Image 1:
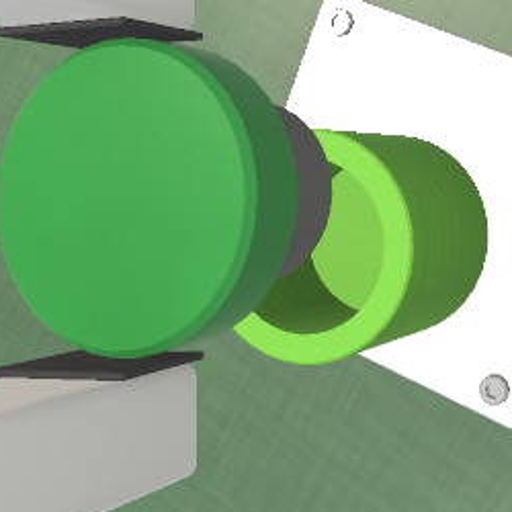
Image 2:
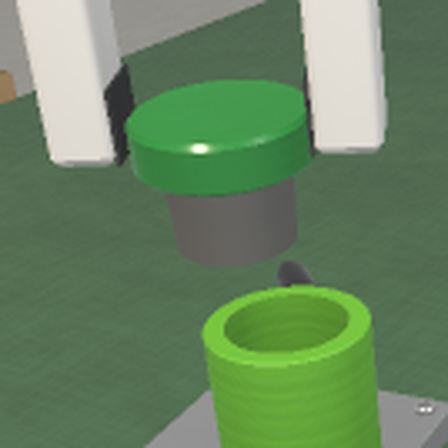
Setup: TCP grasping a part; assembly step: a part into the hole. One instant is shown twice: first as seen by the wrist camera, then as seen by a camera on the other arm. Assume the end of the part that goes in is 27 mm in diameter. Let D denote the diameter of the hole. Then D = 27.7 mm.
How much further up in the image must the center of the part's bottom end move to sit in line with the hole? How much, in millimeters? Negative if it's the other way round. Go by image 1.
-8.5
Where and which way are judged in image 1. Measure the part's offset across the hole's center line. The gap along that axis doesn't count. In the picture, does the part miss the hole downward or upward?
It misses upward in the picture.
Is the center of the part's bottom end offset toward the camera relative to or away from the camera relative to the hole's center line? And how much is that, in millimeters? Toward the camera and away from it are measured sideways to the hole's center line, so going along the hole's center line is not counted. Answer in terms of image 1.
toward, 2.9 mm
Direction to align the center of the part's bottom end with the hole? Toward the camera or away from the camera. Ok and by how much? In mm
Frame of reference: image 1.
away, 2.9 mm
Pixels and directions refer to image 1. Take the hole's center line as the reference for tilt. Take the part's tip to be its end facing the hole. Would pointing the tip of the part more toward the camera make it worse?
Yes
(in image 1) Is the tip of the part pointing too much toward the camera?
Yes
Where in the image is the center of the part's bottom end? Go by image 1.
[252, 191]
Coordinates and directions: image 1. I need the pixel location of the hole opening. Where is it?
[303, 245]
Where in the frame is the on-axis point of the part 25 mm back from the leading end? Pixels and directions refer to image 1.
[135, 195]
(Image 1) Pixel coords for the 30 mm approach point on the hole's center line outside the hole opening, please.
[194, 259]
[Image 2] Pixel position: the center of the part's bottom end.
[238, 238]
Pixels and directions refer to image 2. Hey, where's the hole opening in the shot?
[286, 322]
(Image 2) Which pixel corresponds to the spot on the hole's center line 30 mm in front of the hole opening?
[270, 194]
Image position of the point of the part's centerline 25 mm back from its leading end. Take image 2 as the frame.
[221, 127]
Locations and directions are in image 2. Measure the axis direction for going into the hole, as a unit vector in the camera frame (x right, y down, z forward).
[0.06, 0.85, 0.52]
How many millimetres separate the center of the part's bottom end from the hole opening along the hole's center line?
19.2 mm
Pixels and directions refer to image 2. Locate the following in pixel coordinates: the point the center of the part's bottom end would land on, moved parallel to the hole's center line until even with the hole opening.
[249, 319]
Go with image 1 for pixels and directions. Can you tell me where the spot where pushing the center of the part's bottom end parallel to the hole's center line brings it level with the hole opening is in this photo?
[316, 189]
